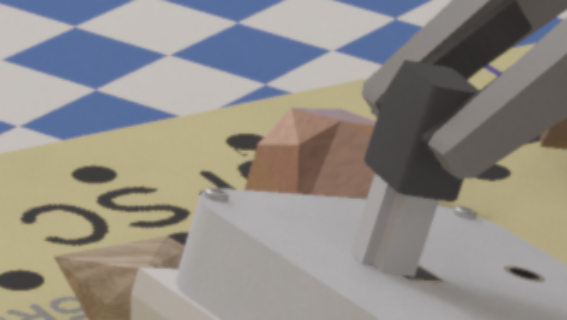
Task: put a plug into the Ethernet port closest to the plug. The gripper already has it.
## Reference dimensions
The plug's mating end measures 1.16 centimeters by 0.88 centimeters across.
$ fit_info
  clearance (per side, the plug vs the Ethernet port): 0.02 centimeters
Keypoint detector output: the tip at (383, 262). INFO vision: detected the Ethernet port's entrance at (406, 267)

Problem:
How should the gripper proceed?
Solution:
Turn the plug 11° counterclockwise, as seen from its rear end. Move the plug 4.2 mm right and 2.4 mm to the far side. Then guide it straight in.
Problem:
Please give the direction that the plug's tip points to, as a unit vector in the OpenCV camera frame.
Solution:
[-0.32, 0.93, 0.21]
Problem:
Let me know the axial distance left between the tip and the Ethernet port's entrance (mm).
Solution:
0.4 mm
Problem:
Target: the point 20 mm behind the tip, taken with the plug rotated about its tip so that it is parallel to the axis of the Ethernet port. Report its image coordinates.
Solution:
(415, 154)
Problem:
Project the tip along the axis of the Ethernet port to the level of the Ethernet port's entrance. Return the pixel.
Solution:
(382, 264)
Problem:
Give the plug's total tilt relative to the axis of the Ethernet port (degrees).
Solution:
2°
